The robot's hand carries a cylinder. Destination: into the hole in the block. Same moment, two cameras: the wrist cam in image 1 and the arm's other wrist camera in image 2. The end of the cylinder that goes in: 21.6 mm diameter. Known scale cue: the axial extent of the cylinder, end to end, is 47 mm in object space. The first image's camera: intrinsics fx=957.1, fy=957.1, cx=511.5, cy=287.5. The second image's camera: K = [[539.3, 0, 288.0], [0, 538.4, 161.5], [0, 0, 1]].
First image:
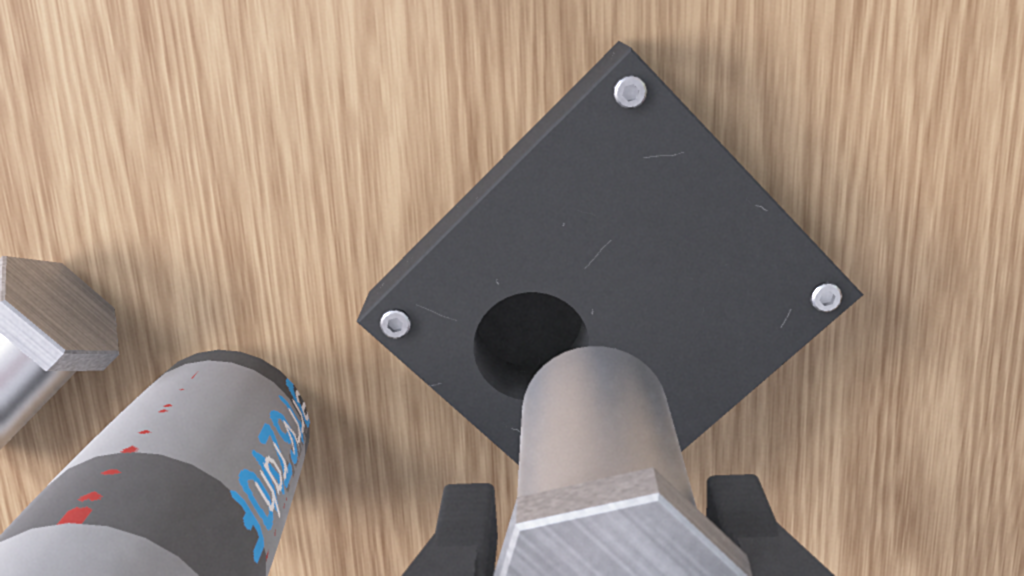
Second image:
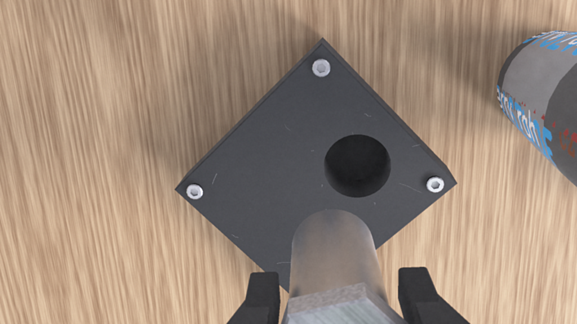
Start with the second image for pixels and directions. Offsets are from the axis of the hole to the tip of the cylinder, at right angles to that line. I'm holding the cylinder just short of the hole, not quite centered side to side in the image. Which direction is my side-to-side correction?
Rightward.
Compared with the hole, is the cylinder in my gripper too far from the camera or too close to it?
It's too far from the camera.
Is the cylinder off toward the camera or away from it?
away
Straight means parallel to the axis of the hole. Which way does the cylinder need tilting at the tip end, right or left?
Right
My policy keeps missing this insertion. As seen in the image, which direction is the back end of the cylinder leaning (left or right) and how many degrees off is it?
Right, 2 degrees
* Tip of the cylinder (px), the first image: [594, 413]
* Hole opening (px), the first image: [531, 347]
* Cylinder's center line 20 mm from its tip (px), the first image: [601, 481]
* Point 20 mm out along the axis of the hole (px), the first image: [534, 389]
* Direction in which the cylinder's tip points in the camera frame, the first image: [0.04, -0.31, 0.95]
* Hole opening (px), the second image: [357, 166]
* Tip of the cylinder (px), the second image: [332, 246]
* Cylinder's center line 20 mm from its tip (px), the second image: [336, 286]
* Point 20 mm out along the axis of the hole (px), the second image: [359, 187]
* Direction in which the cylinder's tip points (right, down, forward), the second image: [0.04, -0.31, 0.95]
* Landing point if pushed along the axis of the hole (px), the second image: [332, 185]
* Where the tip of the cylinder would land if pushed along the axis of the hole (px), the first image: [573, 312]
